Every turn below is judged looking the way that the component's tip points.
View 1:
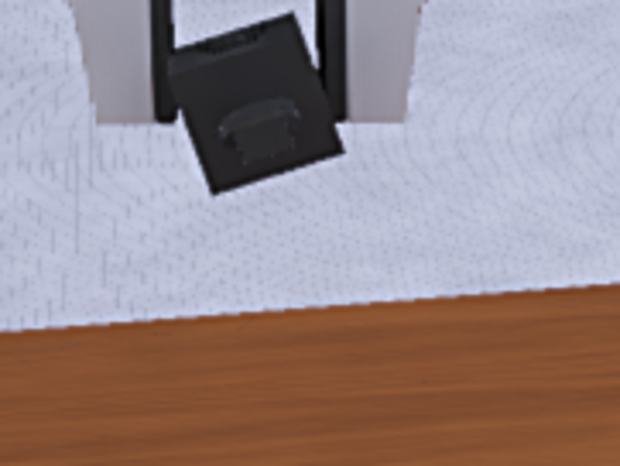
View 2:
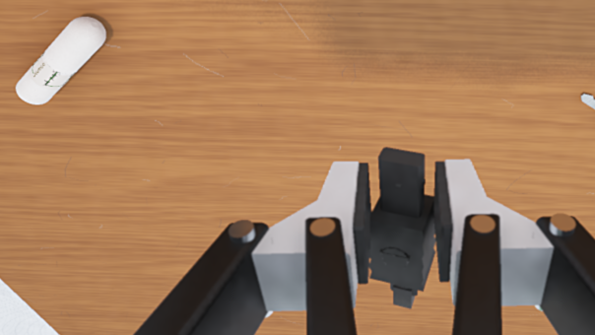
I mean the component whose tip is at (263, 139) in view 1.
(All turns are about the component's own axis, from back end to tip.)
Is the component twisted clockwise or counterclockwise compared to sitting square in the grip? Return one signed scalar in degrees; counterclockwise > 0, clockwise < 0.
-17.6
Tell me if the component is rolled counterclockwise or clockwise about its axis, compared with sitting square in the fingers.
clockwise
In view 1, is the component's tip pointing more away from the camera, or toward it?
toward
